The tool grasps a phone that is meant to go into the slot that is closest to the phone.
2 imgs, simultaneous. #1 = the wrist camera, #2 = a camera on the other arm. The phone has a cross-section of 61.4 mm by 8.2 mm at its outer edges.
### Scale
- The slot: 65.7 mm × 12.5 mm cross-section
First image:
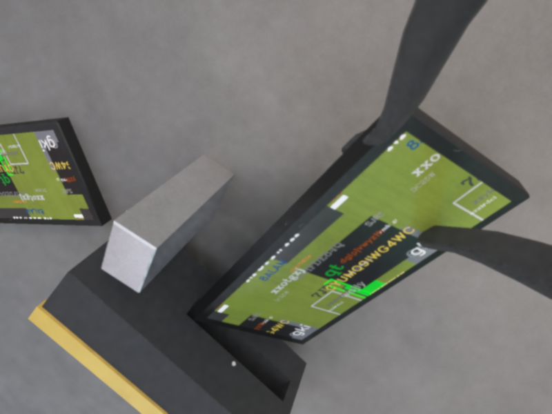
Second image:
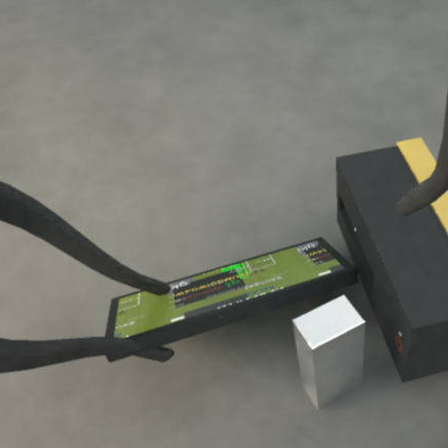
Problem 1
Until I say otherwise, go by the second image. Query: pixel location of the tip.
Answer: (339, 257)

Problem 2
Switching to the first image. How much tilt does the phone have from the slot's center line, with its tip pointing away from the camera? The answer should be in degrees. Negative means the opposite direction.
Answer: 2

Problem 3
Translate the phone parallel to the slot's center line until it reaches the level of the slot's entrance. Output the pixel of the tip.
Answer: (238, 333)

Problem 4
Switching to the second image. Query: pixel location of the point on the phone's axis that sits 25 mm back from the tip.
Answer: (297, 270)

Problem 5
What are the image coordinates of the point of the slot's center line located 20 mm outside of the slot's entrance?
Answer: (321, 247)

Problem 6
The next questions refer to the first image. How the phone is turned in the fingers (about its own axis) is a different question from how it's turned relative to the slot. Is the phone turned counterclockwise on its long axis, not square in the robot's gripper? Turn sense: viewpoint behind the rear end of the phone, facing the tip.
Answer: Yes

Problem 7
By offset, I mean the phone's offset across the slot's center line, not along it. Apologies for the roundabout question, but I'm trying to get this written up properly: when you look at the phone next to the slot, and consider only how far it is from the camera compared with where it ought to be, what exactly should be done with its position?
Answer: Move it closer to the camera

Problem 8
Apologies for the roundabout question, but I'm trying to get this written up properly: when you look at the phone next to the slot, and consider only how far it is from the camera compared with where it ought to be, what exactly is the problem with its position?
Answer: It's too far from the camera

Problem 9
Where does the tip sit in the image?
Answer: (251, 326)

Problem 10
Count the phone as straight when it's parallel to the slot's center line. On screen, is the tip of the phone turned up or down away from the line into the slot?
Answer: down

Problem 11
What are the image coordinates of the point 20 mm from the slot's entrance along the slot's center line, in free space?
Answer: (265, 335)

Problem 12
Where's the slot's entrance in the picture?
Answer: (241, 349)

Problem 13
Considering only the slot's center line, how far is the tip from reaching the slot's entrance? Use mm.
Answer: 11.1 mm

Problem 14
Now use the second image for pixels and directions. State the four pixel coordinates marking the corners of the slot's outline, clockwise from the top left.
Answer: (339, 194), (374, 276), (373, 290), (339, 209)

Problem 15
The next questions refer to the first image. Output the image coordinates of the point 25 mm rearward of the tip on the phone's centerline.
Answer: (280, 303)

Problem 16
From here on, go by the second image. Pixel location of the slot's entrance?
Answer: (355, 240)

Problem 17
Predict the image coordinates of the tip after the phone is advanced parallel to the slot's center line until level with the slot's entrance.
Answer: (357, 253)

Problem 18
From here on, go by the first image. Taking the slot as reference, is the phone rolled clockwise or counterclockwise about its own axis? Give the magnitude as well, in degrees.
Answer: 28 degrees counterclockwise

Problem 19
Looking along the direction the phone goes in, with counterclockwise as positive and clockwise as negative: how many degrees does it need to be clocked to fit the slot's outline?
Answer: -28°

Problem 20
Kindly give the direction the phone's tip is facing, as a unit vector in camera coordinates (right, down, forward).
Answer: [-0.58, 0.60, 0.56]

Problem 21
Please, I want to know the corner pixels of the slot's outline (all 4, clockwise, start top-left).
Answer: (199, 296), (290, 380), (283, 401), (186, 314)

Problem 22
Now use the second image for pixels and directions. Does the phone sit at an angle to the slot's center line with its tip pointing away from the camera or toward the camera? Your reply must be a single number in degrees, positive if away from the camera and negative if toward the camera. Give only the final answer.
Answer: 3
